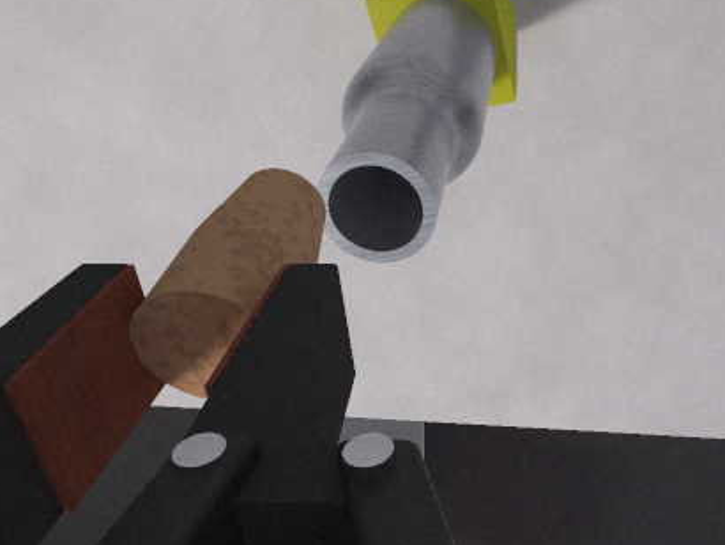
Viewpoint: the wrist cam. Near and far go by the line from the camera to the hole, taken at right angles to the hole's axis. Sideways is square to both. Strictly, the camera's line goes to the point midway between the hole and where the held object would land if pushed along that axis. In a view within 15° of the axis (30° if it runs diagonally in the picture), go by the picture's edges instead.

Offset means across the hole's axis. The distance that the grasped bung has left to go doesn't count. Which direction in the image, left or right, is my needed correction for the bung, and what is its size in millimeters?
Right, 15.6 mm
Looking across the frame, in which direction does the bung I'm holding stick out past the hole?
To the left.
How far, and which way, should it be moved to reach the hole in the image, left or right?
15.6 mm right
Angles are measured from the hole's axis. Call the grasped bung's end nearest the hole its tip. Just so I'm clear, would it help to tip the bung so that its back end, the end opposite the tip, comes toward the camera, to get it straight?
Yes
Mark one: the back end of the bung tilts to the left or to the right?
right
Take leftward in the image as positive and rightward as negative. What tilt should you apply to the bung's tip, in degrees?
-3.2°
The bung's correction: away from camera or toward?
Away from the camera.
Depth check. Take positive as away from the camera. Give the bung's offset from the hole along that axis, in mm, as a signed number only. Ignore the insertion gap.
-3.2
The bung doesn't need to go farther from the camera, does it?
Yes, it does.
